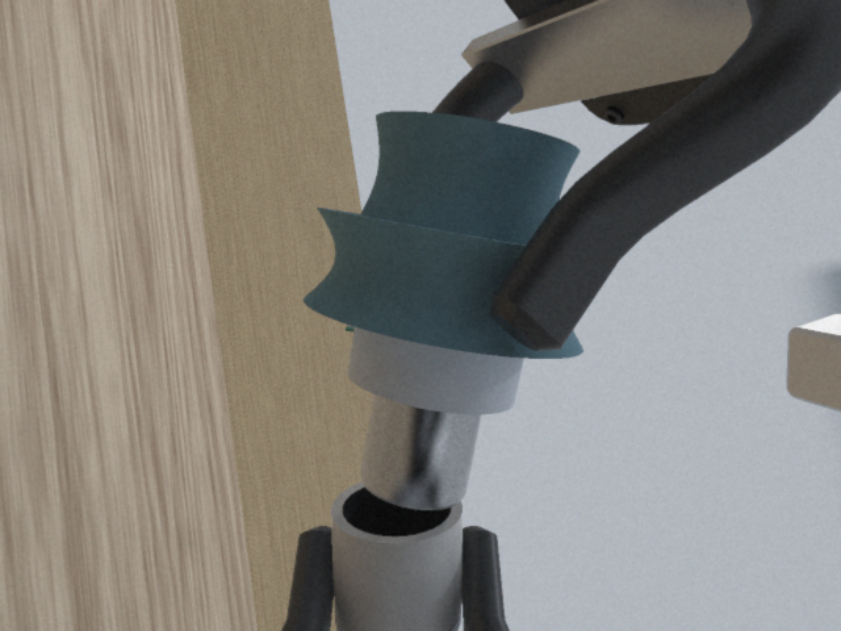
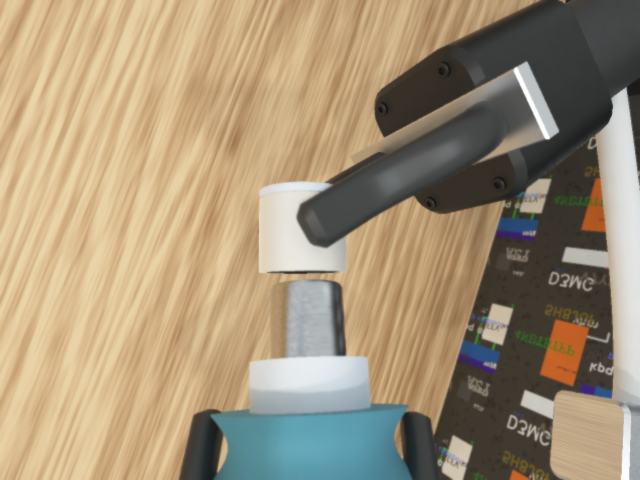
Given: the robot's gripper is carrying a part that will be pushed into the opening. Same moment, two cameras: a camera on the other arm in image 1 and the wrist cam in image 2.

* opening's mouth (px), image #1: (397, 506)
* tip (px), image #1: (412, 485)
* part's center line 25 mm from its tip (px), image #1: (435, 361)
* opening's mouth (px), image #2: (303, 272)
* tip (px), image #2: (306, 286)
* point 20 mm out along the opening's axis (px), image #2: (303, 342)
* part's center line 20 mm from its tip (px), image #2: (308, 359)
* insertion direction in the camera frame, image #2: [-0.01, -0.99, 0.11]
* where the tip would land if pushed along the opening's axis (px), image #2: (306, 271)
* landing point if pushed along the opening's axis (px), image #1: (412, 505)
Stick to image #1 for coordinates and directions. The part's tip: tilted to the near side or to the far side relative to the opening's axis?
near side
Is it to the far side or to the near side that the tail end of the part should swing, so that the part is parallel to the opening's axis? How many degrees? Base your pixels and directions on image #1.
near side, 2.8°
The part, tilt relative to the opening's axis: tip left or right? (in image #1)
left
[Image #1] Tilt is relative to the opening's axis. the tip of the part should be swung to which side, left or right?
right
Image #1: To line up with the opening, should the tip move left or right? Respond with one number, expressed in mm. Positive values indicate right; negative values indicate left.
-3.1
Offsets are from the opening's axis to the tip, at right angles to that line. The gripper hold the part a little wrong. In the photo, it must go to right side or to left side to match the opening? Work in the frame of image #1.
Left side
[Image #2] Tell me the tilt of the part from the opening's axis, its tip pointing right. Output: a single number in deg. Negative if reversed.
-1.4
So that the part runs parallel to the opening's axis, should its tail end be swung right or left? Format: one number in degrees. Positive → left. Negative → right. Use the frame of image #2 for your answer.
1.4
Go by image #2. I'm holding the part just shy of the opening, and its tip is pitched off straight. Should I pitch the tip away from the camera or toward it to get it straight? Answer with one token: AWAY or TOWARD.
TOWARD
